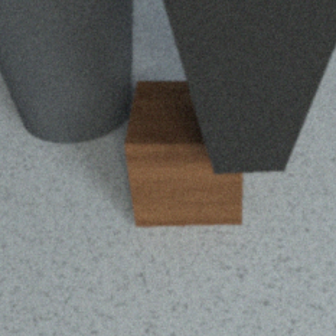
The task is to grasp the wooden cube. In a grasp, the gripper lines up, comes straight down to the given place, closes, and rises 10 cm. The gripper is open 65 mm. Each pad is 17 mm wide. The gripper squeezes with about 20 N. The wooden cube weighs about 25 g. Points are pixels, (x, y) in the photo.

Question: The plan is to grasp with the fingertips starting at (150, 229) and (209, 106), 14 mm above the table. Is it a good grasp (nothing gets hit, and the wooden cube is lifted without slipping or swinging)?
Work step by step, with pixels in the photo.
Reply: Way in: clear.
The fingers overlap it by 21 mm from their tips.
Width at the pads: 39 mm
Once gripped, the pads press on it about 5° from head-on.
Weight: about 25 g
Center of mass: (189, 151), 2 mm horizontally from the middle of where it's gripped
The pads can hold that.
Answer: Yes
